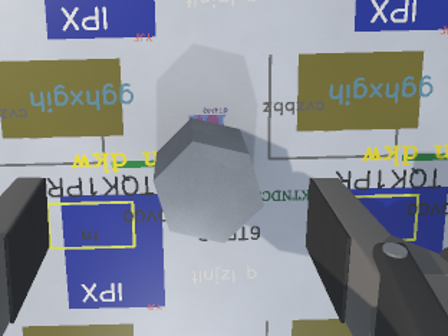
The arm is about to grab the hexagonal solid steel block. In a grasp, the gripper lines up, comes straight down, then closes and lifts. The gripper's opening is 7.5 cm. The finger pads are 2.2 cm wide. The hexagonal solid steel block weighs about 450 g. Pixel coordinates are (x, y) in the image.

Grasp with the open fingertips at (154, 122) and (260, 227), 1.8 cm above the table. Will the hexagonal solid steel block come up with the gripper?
Yes
